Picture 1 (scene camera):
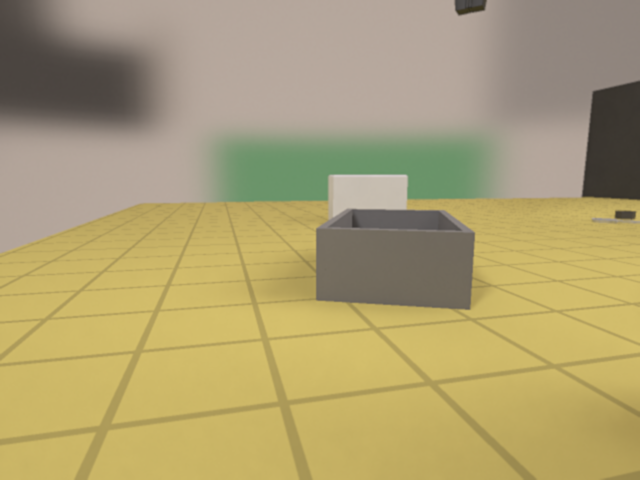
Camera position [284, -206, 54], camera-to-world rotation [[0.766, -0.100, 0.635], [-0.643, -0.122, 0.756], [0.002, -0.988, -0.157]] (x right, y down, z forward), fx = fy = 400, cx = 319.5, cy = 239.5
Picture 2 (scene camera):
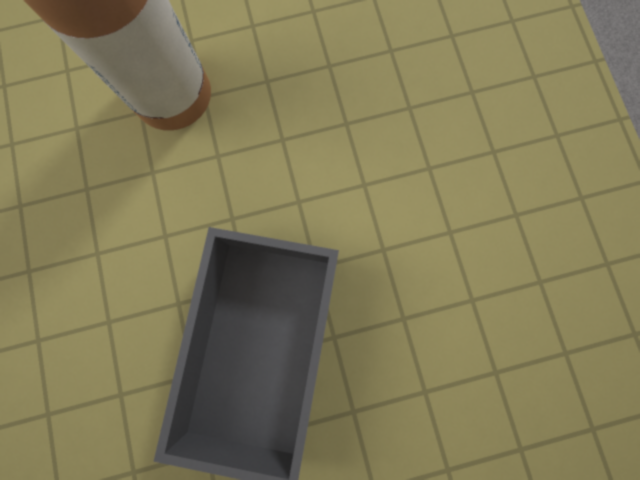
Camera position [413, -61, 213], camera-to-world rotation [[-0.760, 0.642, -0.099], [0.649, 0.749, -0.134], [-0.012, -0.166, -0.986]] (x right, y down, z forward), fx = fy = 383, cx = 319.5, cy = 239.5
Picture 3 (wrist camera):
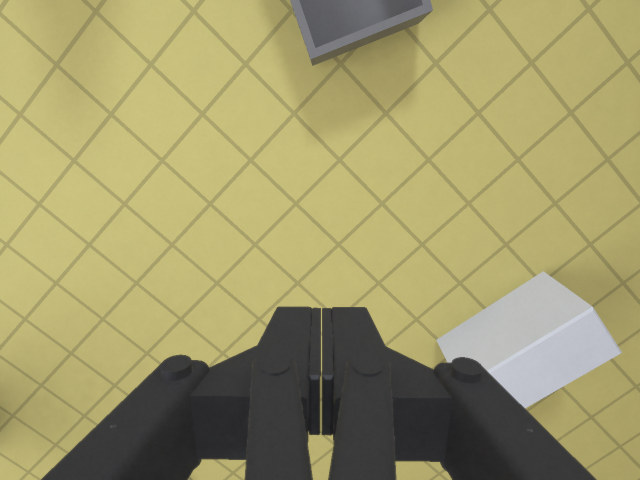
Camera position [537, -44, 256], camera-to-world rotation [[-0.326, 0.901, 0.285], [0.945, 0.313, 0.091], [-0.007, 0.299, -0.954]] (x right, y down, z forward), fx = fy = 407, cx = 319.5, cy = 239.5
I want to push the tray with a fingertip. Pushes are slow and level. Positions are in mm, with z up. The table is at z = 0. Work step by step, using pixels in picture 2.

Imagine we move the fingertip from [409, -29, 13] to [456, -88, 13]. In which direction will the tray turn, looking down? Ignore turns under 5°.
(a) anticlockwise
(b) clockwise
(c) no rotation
Center of mass: [257, 346]
Path: [371, 348] to [225, 320]
Looking along the push, its line passes 10 mm right of the center of mass.
Pushing on the right turns it counterclockwise.
Answer: a
